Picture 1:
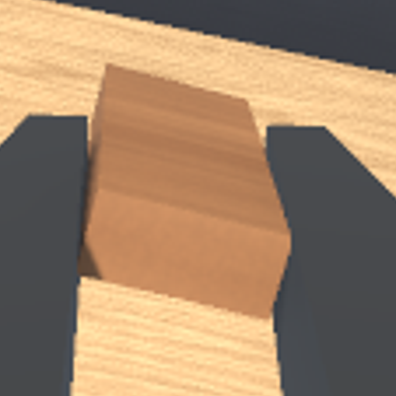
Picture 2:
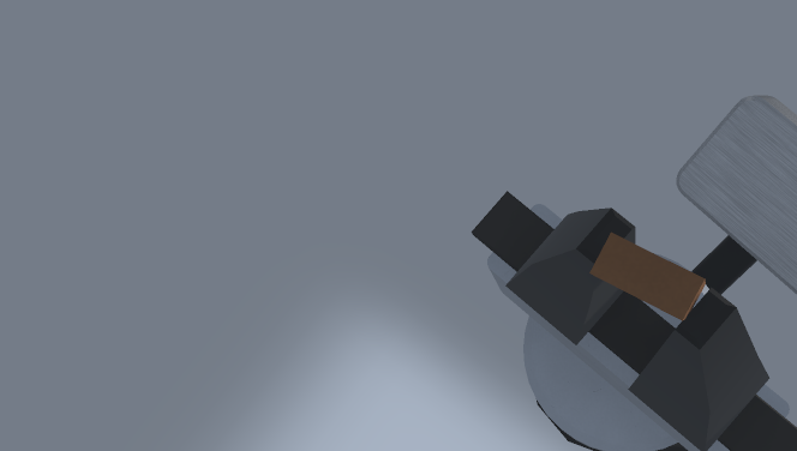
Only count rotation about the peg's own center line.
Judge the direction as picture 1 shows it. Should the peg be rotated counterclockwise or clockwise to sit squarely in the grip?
Counterclockwise

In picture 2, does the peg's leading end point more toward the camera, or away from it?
Toward

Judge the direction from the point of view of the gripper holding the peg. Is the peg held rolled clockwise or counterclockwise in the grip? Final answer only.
Clockwise

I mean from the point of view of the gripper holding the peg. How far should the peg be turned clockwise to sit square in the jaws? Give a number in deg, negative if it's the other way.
-12
